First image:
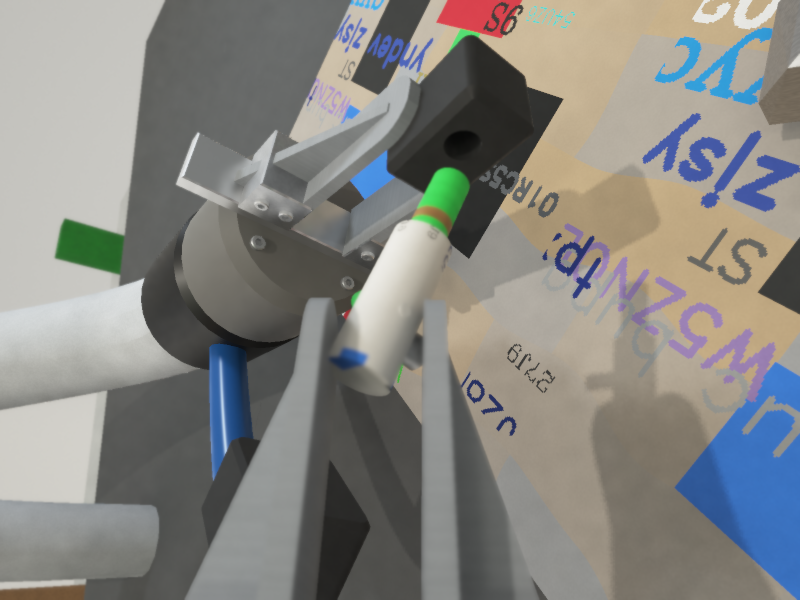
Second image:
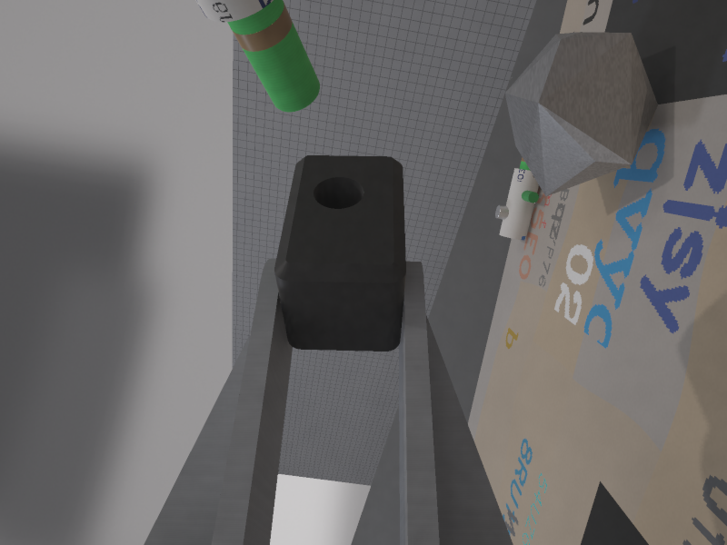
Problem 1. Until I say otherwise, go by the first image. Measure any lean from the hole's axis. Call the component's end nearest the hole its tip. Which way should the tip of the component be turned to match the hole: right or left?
Left
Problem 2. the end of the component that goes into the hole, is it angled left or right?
right
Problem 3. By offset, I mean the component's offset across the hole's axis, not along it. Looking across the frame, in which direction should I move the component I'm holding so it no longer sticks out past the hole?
To the right.
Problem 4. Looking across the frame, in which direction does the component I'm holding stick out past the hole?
To the left.
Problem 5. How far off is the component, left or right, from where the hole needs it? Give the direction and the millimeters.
2.6 mm left
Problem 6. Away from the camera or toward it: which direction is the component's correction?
Away from the camera.
